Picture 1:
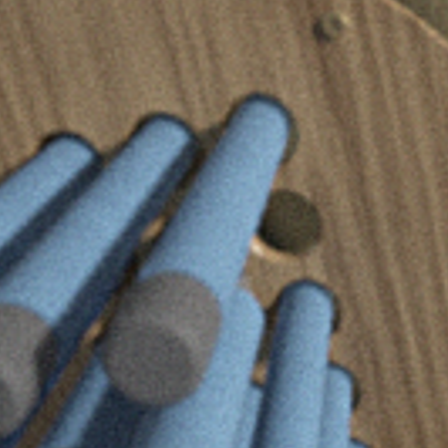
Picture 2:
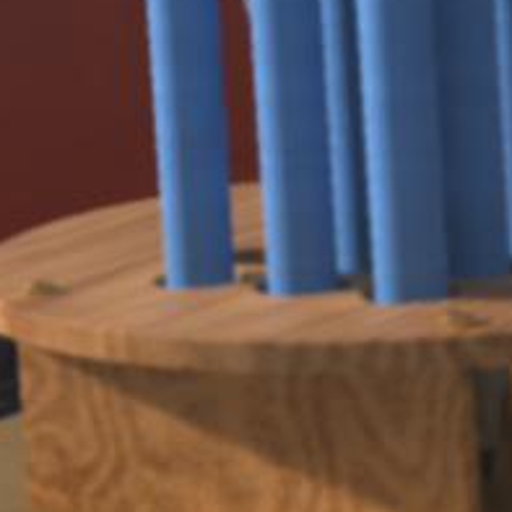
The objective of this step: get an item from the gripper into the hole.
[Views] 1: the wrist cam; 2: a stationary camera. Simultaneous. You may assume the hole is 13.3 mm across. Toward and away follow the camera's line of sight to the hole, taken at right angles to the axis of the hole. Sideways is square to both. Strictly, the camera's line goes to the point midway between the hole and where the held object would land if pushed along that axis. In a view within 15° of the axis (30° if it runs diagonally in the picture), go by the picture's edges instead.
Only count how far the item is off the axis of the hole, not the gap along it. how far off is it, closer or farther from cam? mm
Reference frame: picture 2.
closer, 4.4 mm

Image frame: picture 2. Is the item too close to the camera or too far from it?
Too close
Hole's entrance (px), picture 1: [283, 226]
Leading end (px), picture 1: [243, 271]
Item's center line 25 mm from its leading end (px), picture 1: [222, 331]
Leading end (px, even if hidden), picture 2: [259, 45]
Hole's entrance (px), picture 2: [268, 255]
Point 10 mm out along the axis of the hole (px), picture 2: [264, 189]
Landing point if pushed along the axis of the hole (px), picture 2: [273, 260]
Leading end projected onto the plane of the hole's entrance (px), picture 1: [262, 213]

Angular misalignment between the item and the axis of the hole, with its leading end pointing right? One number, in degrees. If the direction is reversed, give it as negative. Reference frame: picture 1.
0
